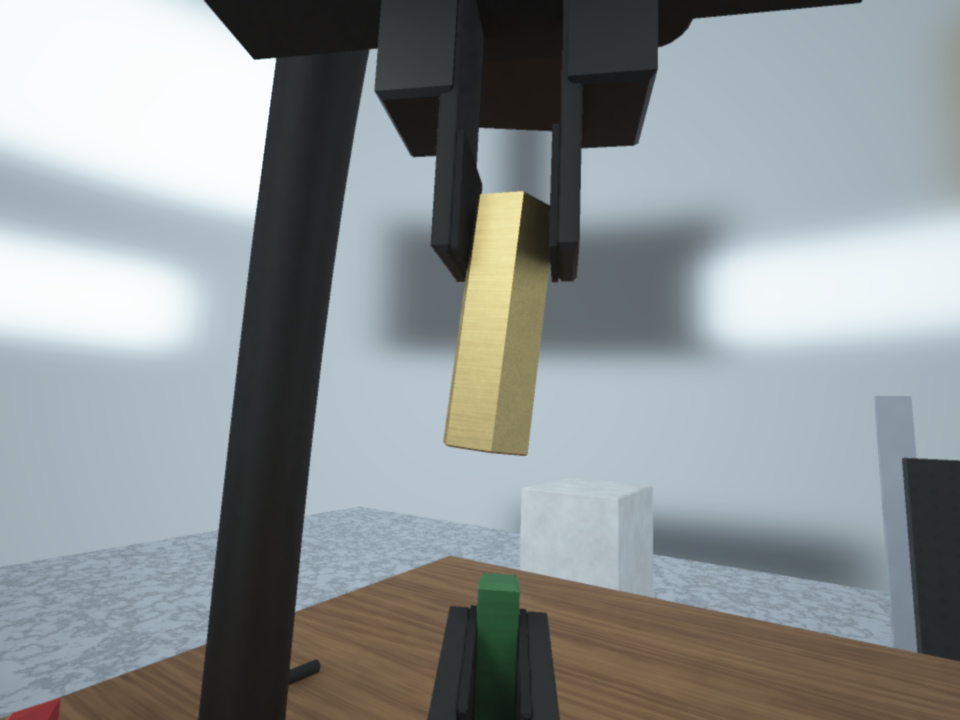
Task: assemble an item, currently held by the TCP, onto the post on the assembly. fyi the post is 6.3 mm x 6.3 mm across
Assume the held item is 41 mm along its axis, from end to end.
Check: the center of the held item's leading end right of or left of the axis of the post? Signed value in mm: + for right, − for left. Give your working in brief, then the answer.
Leading end at x=483, y=449, post at x=499, y=578
Gap along the axis ≈ 19.7 mm
Pushed straight on, it lands at x=477, y=577
Its miss has a component of 21.6 px left
Scale that way ≈ 6.37 px/mm
Offset = 21.6 / 6.37 = 3.4 mm
=> -3.4

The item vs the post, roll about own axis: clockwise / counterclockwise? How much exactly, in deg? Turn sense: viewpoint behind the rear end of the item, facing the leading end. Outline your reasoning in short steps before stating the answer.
Across its leading end, its midline runs from x=445, y=443 to x=524, y=456
Matched to the post, that would run from x=441, y=444 to x=526, y=455
So it's rolled about 19° clockwise
=> Clockwise, 19°
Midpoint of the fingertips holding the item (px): x=509, y=267
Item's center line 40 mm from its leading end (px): x=513, y=217
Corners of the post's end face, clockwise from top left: x=483, y=572, x=515, y=574, x=516, y=584, x=481, y=582
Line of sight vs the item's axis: 87°
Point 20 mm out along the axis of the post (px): x=504, y=449
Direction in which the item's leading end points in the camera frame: [-0.13, 0.98, -0.13]
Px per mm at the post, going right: 6.4
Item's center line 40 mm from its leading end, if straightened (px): x=494, y=216
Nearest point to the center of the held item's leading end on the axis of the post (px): x=504, y=450
